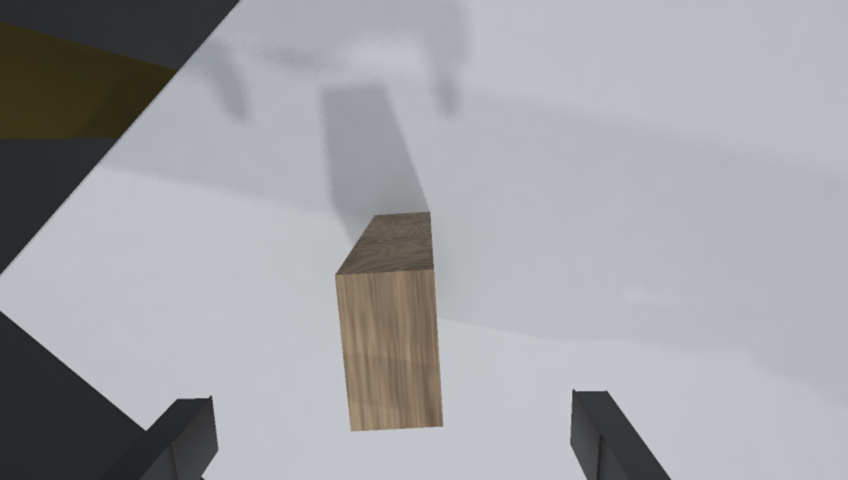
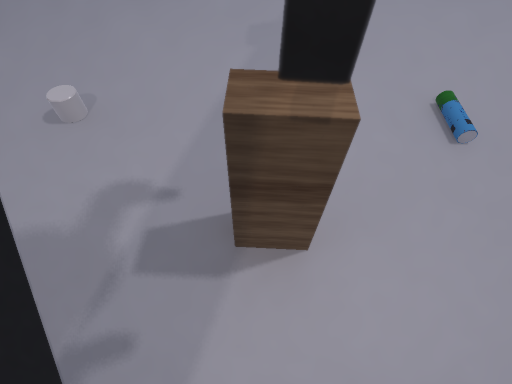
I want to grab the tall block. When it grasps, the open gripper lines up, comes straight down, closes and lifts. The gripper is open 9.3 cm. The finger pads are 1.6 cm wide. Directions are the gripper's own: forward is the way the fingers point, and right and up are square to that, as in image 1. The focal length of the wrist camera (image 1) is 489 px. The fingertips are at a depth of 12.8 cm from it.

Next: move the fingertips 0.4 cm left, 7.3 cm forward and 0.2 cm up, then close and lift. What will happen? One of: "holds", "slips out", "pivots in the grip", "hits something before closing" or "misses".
holds
